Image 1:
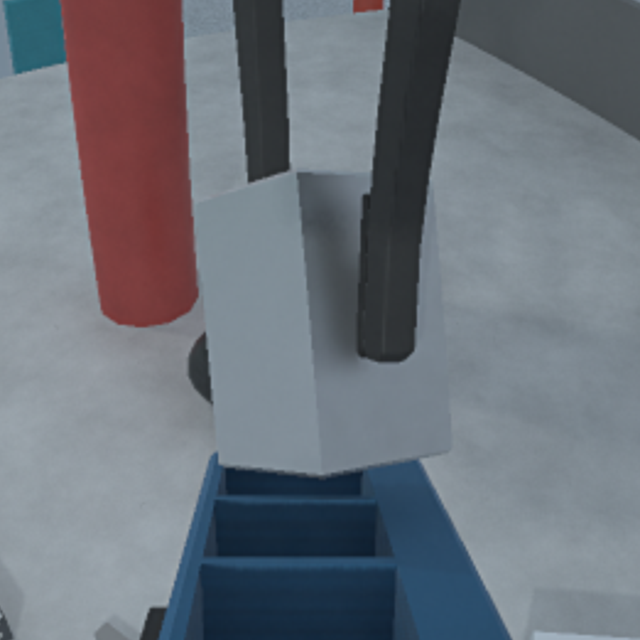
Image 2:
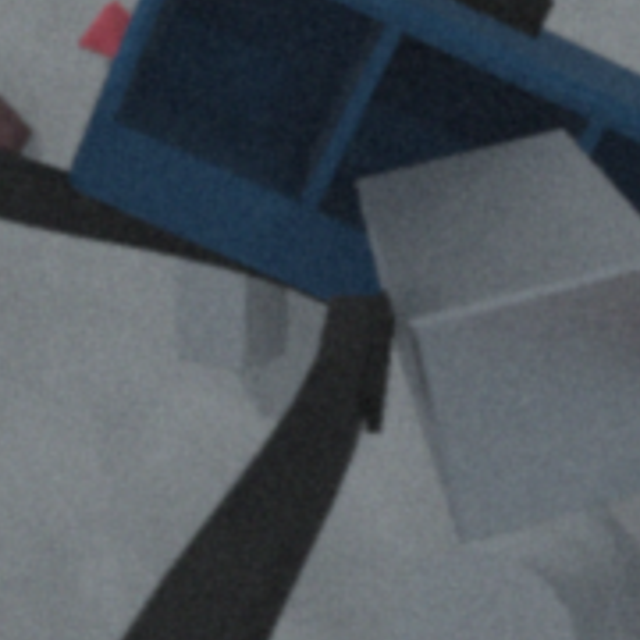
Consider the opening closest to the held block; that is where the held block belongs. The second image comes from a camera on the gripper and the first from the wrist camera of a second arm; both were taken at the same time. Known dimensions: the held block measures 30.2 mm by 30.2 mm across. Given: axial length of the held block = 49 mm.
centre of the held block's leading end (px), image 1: (334, 460)
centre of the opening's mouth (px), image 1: (297, 526)
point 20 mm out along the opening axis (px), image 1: (297, 414)
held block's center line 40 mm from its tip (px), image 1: (316, 237)
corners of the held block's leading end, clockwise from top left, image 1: (224, 467), (343, 445), (447, 453), (323, 478)
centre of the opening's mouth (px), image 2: (451, 165)
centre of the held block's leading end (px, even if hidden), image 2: (479, 248)
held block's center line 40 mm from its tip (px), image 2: (545, 371)
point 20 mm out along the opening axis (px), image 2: (455, 214)
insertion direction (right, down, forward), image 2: [-0.05, -0.34, 0.94]
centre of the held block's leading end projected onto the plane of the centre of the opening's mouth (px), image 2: (476, 223)
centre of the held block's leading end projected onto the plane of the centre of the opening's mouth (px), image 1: (333, 512)
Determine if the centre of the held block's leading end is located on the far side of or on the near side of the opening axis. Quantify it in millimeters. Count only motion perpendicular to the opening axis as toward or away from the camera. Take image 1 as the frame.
far side, 7.7 mm
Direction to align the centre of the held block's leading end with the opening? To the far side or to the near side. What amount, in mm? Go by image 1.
near side, 7.7 mm
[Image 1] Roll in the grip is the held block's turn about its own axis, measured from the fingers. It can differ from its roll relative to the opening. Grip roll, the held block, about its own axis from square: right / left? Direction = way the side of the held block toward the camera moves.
right
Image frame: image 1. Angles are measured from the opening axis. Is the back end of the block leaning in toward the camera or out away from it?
away
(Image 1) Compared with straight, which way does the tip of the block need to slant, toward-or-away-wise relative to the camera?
Away from the camera
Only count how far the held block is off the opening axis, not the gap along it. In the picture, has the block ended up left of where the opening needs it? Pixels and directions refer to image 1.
No
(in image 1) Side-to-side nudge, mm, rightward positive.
-6.5 mm
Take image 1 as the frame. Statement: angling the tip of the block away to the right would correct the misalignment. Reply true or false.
false
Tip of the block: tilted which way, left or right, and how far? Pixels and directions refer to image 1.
5° to the right
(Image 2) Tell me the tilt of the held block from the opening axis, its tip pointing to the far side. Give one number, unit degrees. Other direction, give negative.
0
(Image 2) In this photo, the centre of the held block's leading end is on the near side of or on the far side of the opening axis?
far side
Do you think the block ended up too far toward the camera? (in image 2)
No
